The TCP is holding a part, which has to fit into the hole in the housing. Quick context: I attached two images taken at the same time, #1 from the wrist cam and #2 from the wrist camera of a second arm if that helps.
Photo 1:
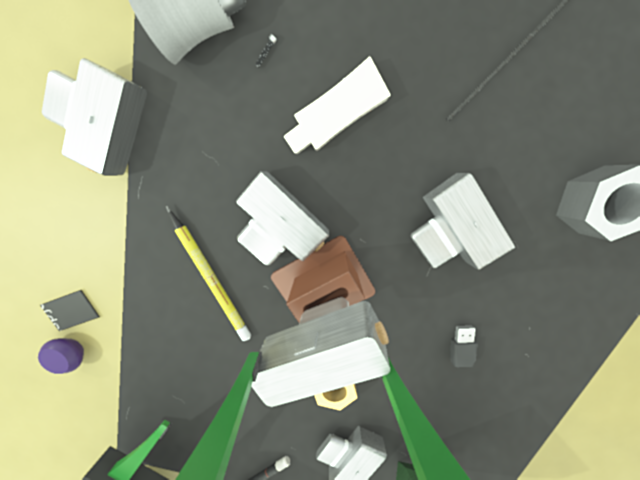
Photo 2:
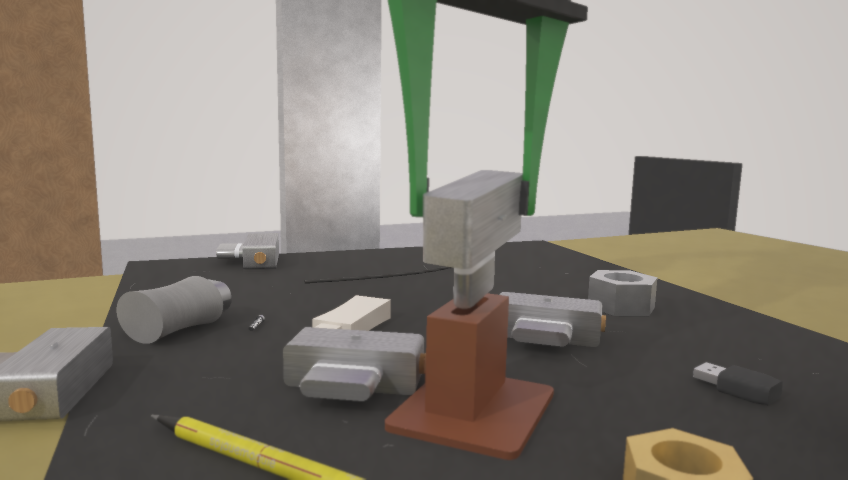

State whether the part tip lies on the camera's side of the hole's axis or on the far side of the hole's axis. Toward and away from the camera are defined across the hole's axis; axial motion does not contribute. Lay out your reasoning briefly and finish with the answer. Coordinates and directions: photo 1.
Photo 1: leading end at (324, 309), hole at (325, 301)
Photo 2: leading end at (474, 295), hole at (470, 305)
Let g be the gap along the axis, d the offset away from photo 1's camera, and s the offset to the right in photo 1
s ≈ -0.1 mm
In photo 1 it looks 4.2 mm out along the axis: 0.48 g + 0.88 d = 4.2
In photo 2 it looks 3.8 mm out along the axis: 0.96 g - 0.21 d + 0.18 s = 3.8
Solving: g = 4.5 mm, d = 2.3 mm
Final answer: Far side
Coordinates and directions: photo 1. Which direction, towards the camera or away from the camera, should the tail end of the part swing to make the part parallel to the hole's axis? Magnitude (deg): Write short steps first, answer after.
Leading end at (324, 309)
30 mm back along its center line: (319, 347)
If it were straight, that would be at (324, 343)
The difference has a component of 4.2 px away from the camera
At about 1.83 px/mm, that's 4.2 / 1.83 = 2.3 mm
Its tail end leans asin(2.3 / 30) = 4° that way, so its leading end points towards the camera
Final answer: Towards, 4 degrees
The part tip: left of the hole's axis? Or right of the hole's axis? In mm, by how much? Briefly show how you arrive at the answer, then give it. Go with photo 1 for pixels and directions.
Leading end at (324, 309), hole at (325, 301)
Gap along the axis ≈ 4.5 mm
Pushed straight in, it lands at (325, 305)
Its miss has a component of 0.2 px left
Scale that way ≈ 1.69 px/mm
Offset = 0.2 / 1.69 = 0.1 mm
Final answer: Left, 0.1 mm
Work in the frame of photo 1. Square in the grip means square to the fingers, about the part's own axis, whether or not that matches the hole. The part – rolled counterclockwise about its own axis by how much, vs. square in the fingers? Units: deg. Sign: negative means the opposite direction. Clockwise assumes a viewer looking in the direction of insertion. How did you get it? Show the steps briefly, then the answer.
Across its leading end, its midline runs from (304, 317) to (346, 301)
Square in the fingers, that would run from (301, 308) to (349, 310)
So it's rolled about 27° counterclockwise
Final answer: 27
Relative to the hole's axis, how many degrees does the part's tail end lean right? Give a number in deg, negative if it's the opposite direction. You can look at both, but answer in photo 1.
-4
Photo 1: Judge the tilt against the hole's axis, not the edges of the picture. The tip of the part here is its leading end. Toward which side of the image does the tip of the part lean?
Right
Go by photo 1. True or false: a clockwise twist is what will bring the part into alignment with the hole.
False
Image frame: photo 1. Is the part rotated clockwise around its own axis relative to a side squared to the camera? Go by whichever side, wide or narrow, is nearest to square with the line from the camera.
No
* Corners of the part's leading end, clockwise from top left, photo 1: (301, 312), (344, 295), (349, 306), (307, 321)
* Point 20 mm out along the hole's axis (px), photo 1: (325, 321)
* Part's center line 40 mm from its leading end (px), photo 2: (476, 198)
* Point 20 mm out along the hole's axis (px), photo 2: (472, 256)
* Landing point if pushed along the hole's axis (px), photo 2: (473, 306)
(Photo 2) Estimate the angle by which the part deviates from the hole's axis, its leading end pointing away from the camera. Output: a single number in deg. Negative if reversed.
6
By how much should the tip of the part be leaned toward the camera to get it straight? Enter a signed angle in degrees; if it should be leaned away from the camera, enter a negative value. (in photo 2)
6°
